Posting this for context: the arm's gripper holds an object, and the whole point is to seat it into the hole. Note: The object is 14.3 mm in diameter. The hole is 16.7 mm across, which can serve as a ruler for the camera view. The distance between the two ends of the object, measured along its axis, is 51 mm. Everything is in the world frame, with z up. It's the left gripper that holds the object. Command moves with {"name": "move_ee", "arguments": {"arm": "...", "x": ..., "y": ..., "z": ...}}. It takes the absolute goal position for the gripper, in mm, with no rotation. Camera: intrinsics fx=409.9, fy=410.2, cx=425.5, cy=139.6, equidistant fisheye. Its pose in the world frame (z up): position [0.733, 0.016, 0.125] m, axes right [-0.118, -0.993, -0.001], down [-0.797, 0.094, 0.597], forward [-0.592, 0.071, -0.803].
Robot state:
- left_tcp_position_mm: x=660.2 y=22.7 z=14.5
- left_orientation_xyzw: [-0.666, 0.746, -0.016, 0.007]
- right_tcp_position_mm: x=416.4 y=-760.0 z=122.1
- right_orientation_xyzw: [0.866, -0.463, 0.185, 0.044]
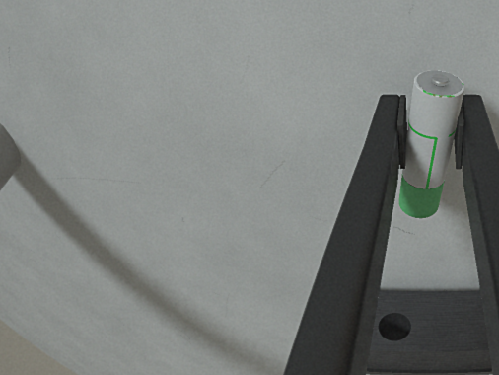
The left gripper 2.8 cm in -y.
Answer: {"name": "move_ee", "arguments": {"arm": "left", "x": 660.2, "y": -5.3, "z": 14.5}}

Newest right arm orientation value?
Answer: [0.866, -0.463, 0.185, 0.044]

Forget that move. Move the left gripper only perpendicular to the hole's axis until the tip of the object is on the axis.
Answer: {"name": "move_ee", "arguments": {"arm": "left", "x": 661.8, "y": 35.1, "z": 18.9}}
